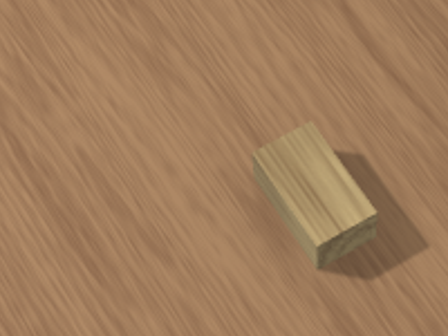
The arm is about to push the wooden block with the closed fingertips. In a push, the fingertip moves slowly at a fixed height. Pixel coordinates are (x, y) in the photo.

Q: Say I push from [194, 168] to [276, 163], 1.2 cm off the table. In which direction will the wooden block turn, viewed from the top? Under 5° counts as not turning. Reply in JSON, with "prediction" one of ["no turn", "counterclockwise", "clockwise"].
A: {"prediction": "clockwise"}
